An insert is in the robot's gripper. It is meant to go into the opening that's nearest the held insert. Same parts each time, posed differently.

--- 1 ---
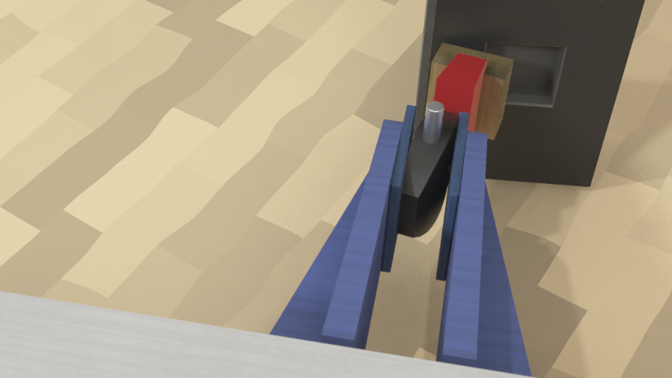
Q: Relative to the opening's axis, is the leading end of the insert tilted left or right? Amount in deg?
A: 15° right
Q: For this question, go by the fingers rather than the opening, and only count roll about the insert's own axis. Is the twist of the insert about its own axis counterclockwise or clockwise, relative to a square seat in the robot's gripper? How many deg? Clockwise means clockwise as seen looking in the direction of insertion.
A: 0°
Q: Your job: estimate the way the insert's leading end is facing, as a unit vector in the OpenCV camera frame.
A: [0.36, -0.60, 0.71]

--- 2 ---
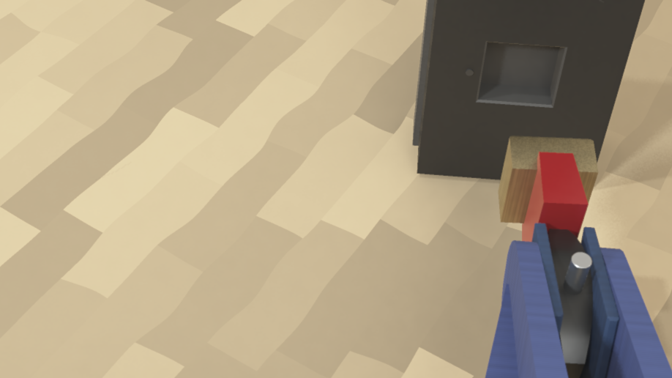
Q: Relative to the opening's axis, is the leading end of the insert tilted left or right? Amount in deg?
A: 2° left
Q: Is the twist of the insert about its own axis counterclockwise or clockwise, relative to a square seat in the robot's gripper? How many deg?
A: 0°
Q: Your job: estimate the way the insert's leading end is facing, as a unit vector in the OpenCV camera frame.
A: [0.05, -0.76, 0.65]

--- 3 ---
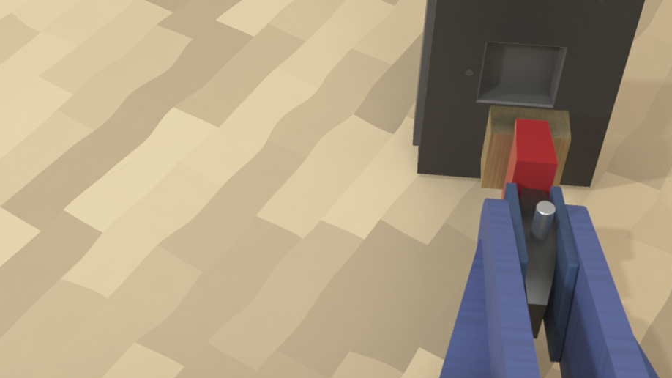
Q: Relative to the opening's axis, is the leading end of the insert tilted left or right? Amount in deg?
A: 0°
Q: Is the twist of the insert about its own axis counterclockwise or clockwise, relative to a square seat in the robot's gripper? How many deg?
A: 0°
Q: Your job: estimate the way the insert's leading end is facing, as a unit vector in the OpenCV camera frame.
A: [0.09, -0.73, 0.68]

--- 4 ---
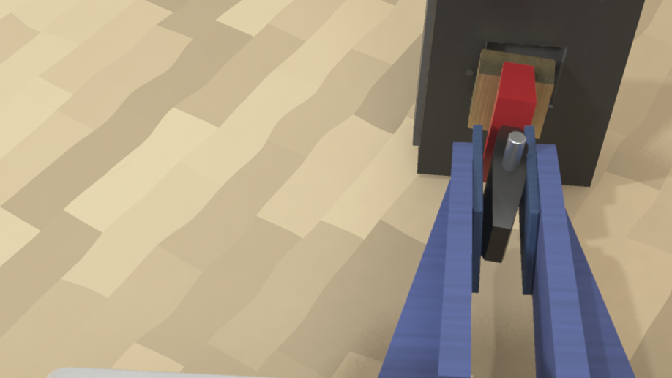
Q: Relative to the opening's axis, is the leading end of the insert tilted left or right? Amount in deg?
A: 5° right
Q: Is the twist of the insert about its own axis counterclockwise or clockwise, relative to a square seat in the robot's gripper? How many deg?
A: 7° clockwise
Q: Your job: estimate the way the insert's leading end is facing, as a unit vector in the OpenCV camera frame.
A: [0.18, -0.72, 0.67]

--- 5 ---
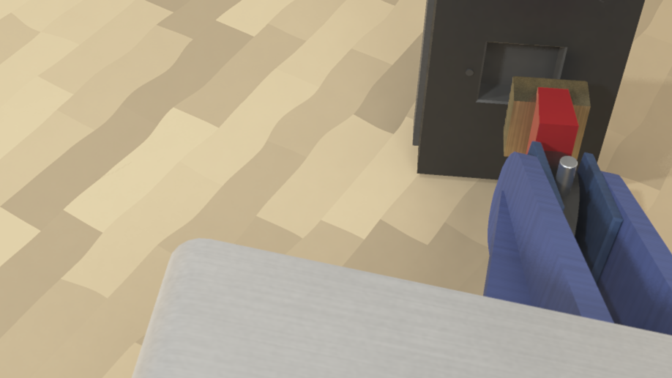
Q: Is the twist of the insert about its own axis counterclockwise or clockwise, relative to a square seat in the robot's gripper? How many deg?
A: 11° counterclockwise
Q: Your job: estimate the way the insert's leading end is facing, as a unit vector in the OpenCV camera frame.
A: [0.10, -0.71, 0.70]
